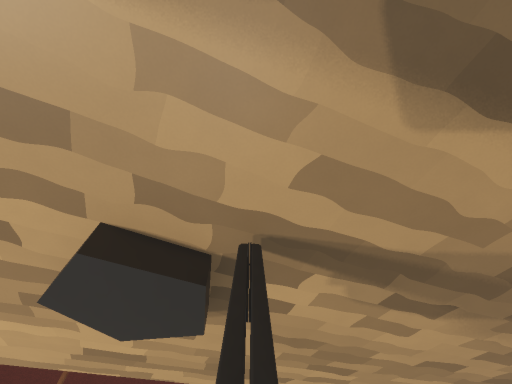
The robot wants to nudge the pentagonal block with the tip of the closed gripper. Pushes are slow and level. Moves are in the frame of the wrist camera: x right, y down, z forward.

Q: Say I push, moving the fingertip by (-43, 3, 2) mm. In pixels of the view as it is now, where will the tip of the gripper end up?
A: (154, 255)

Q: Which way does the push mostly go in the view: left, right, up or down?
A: left

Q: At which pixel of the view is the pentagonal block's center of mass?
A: (139, 292)

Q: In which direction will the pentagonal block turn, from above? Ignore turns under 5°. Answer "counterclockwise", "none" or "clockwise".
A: counterclockwise

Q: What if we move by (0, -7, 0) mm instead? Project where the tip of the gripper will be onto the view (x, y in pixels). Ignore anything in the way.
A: (249, 232)

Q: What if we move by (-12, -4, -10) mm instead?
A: (220, 245)
